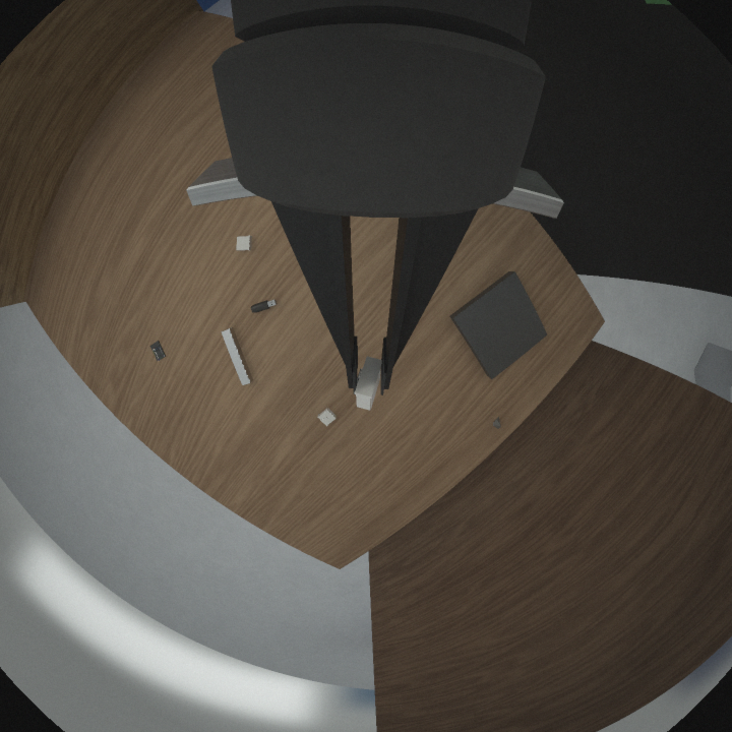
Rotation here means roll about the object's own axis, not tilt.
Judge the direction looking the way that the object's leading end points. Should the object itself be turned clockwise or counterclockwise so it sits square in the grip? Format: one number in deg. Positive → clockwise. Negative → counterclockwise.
-14
